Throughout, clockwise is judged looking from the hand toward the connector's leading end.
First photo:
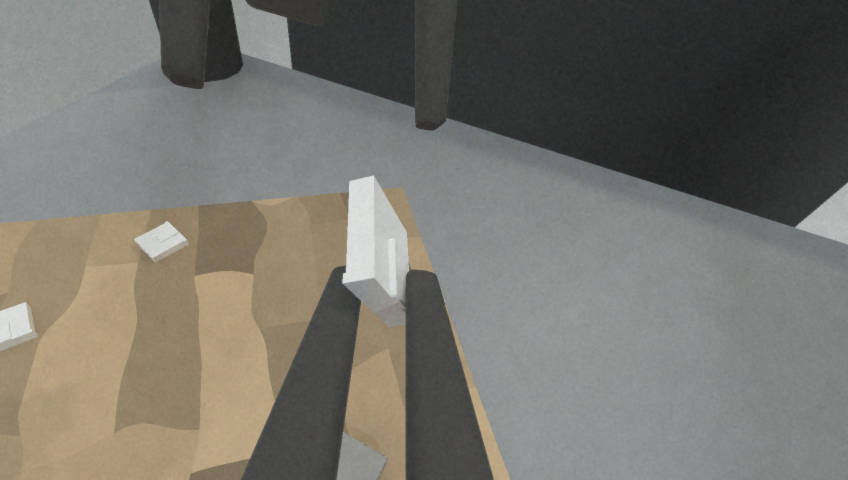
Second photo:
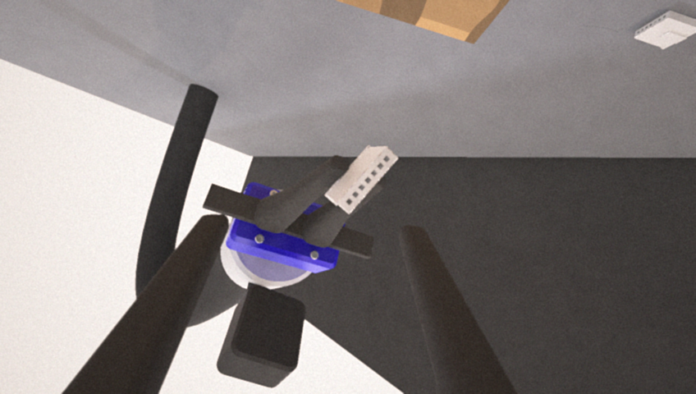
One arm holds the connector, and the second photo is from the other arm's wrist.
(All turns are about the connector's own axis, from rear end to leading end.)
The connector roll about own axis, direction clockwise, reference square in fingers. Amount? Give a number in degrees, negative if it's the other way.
-21
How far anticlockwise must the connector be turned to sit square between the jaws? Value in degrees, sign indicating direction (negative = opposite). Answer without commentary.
-21
